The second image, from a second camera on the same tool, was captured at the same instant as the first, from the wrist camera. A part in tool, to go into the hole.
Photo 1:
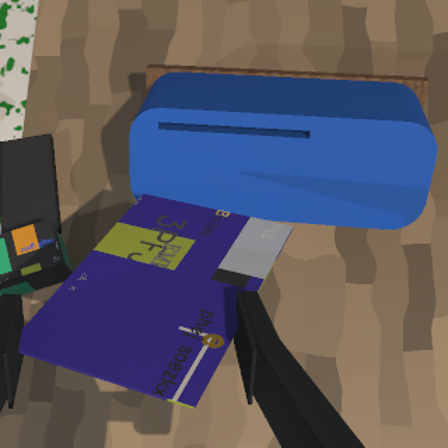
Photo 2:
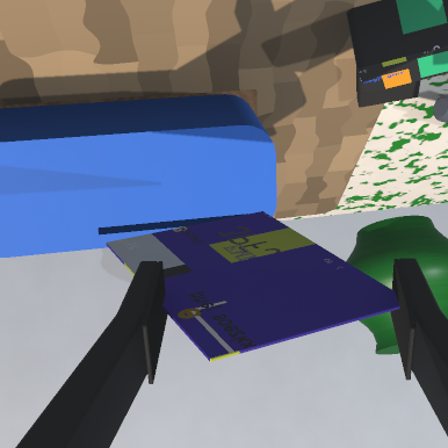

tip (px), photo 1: (215, 210)
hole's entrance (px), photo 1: (232, 130)
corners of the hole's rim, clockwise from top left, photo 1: (158, 122), (310, 131), (309, 138), (158, 129)
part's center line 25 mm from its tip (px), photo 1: (187, 249)
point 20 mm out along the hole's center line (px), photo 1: (228, 151)
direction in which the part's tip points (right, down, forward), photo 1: [0.42, -0.56, 0.71]
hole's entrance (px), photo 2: (174, 224)
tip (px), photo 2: (187, 227)
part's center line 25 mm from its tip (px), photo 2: (217, 250)
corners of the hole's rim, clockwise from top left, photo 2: (97, 227), (248, 213), (248, 220), (98, 234)
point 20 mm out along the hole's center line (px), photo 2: (179, 246)
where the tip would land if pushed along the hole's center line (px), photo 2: (178, 187)
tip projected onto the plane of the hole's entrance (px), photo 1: (224, 166)

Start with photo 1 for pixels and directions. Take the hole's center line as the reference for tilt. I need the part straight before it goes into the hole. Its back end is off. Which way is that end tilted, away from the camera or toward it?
Away from the camera.

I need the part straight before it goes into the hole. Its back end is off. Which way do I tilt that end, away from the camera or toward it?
Toward the camera.

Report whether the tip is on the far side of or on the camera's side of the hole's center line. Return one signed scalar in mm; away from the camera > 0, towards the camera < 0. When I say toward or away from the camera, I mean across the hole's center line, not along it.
15

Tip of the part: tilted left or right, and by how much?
Right by 15°

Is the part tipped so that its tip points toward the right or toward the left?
Its tip points toward the right.

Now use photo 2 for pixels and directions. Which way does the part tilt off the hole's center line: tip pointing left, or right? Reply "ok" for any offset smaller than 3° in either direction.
left

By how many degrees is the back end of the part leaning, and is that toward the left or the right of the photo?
16°, toward the right.
